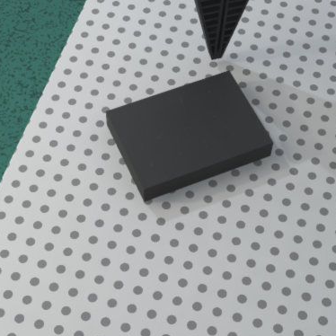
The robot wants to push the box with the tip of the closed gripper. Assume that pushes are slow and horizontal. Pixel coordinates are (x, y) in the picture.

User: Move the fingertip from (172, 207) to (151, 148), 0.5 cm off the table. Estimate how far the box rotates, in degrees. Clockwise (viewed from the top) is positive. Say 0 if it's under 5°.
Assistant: 30
